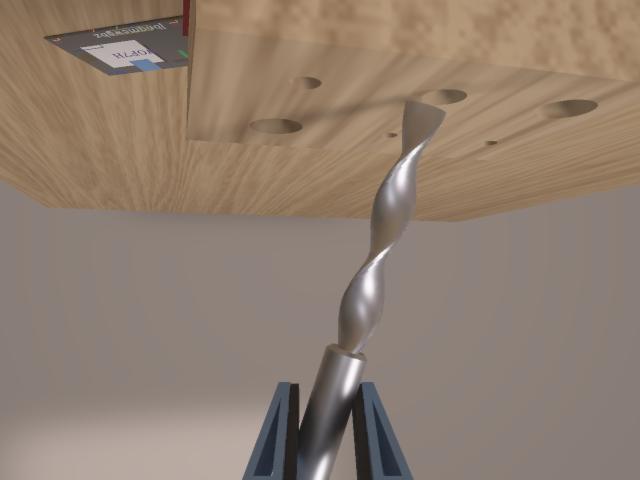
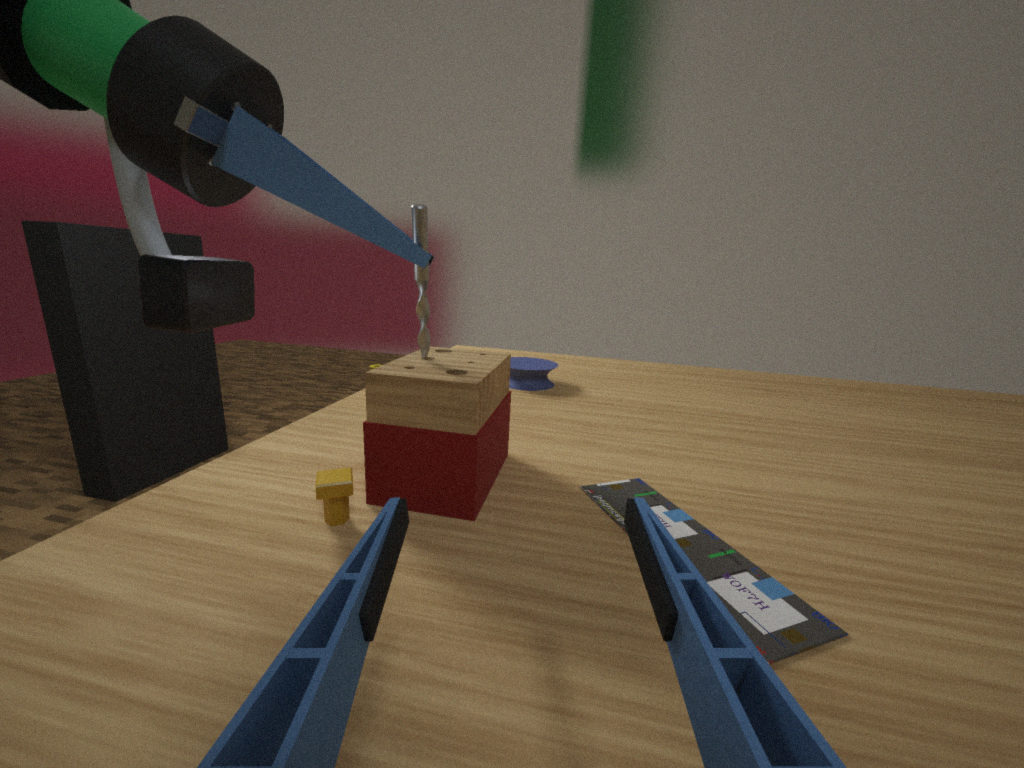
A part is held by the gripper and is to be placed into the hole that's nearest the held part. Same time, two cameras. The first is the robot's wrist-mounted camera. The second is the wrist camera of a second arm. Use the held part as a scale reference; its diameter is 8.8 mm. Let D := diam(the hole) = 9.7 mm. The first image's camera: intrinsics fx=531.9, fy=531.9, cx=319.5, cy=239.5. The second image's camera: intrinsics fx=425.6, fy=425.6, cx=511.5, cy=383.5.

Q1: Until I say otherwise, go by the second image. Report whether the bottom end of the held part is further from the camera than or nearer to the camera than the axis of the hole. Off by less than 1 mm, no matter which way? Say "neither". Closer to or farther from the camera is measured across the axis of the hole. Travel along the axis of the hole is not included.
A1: Nearer

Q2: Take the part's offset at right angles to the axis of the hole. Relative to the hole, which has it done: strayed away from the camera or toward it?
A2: toward

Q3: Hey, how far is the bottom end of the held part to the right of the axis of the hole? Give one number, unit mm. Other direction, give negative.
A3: -2.6

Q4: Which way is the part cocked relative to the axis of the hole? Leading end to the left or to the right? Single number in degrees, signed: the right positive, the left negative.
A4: 2

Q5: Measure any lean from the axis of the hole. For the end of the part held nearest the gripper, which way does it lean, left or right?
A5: left

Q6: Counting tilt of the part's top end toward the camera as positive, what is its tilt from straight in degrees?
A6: 18°

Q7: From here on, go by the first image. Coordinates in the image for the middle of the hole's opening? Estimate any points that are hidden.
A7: (443, 97)

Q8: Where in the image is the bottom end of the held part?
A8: (426, 107)

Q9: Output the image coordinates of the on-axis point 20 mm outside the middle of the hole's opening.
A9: (445, 189)

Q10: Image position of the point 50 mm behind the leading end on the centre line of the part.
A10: (352, 335)

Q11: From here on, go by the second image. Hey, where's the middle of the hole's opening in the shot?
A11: (428, 358)

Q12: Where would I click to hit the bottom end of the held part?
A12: (424, 355)

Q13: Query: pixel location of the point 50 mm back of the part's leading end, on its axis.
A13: (422, 284)

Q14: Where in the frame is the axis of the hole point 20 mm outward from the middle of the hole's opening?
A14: (428, 329)

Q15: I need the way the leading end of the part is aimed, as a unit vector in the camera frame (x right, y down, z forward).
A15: [-0.08, 0.83, 0.54]

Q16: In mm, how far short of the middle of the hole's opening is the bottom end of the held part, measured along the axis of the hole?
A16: 2.9 mm

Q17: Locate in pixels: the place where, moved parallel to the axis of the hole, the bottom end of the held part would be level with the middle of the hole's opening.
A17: (424, 359)

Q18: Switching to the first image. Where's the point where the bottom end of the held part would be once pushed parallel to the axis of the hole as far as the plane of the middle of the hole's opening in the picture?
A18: (425, 93)

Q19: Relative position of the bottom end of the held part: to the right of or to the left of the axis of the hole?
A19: Left
